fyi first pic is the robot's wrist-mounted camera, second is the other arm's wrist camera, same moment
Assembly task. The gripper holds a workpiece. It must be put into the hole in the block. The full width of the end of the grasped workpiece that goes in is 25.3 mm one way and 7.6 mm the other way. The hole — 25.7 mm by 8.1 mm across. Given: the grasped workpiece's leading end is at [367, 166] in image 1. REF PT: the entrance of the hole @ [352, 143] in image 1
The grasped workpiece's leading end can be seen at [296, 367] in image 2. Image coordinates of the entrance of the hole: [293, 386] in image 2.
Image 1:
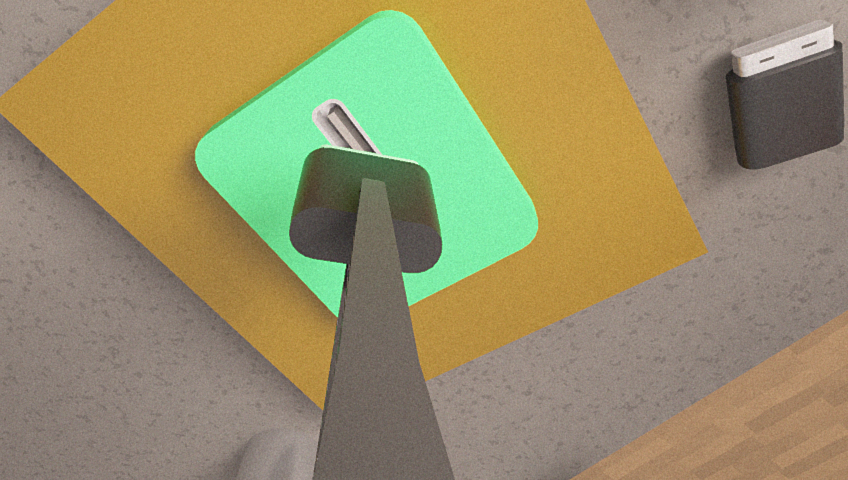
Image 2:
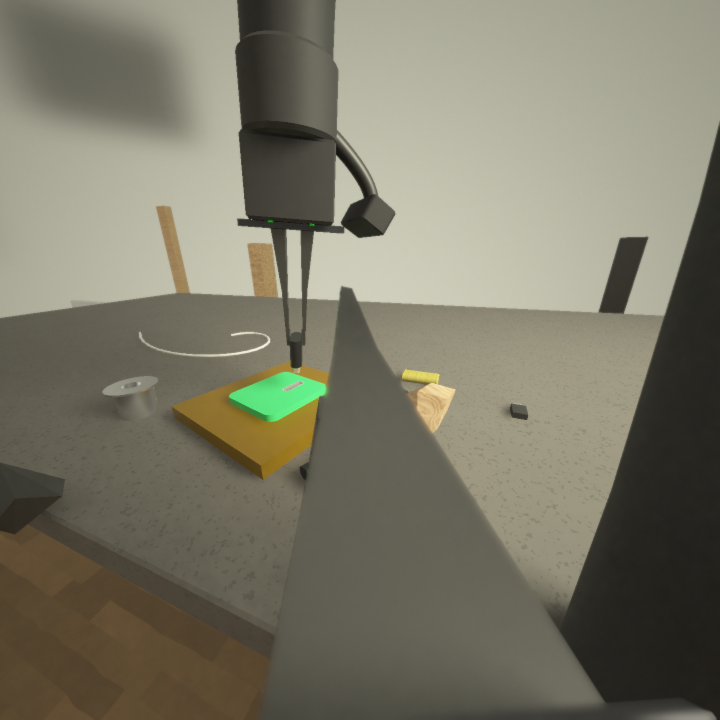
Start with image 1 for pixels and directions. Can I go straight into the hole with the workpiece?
No. Tilt the workpiece's back end 3.9° left and 4.2° away from the camera, pivoting on its leading end. Turn it 43.7° clockwise, as seen from its back end. Move the workpiece 5.2 mm left and 6.7 mm away from the camera. Then guide it straight in.
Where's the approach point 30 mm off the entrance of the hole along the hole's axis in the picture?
[339, 195]
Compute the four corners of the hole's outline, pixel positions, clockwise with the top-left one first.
[312, 114], [335, 99], [389, 170], [367, 184]
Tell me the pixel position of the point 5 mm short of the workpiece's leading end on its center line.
[367, 174]
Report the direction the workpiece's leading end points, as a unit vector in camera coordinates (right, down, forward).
[-0.07, -0.51, 0.86]
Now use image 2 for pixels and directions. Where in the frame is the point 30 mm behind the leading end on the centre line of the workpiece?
[296, 342]
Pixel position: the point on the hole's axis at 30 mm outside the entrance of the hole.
[290, 361]
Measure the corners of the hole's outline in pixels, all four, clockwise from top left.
[282, 389], [299, 381], [304, 382], [286, 391]
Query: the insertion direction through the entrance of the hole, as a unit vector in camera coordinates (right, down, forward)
[0.01, 0.93, 0.36]
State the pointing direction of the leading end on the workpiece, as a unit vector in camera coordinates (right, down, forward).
[-0.07, 0.91, 0.41]
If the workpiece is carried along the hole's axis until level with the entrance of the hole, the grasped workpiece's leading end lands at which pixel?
[298, 387]
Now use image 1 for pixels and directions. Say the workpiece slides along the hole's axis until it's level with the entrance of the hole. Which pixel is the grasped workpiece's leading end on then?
[375, 126]
